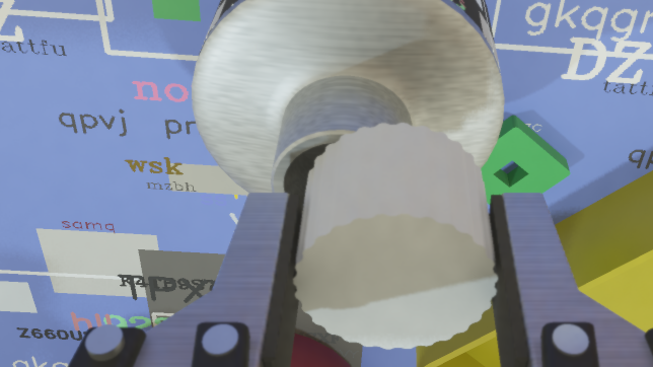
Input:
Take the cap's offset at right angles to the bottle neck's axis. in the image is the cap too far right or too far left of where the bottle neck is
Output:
too far right
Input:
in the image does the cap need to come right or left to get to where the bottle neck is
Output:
left
